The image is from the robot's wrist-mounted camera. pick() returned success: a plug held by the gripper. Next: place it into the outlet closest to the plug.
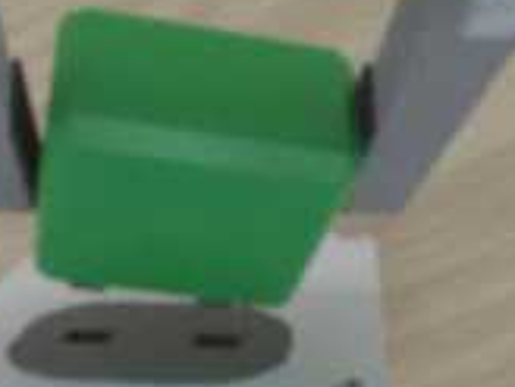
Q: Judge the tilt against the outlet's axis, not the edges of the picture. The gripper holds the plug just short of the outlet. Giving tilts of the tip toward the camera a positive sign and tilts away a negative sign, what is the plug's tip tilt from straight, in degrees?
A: -41°
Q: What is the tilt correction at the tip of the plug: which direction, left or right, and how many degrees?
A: Right, 10°
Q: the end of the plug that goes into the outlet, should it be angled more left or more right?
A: right
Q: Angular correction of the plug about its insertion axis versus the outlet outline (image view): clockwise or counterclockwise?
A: clockwise
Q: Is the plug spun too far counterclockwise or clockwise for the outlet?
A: Counterclockwise
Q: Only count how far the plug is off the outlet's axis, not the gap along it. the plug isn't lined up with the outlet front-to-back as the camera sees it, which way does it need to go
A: forward, toward the camera
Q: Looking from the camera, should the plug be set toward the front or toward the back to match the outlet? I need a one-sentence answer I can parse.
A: It should be set toward the front.
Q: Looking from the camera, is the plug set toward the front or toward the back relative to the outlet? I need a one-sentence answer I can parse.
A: It is set toward the back.
